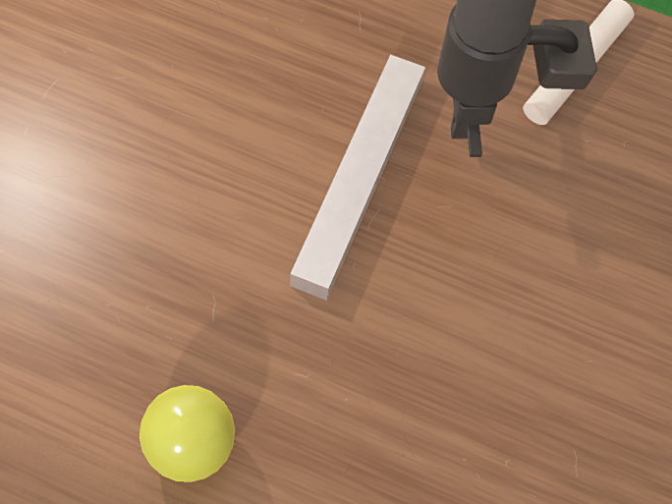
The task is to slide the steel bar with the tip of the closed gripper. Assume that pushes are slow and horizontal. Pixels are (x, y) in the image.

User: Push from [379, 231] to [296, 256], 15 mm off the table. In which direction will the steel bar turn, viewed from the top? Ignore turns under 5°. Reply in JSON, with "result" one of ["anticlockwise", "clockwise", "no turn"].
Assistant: {"result": "clockwise"}
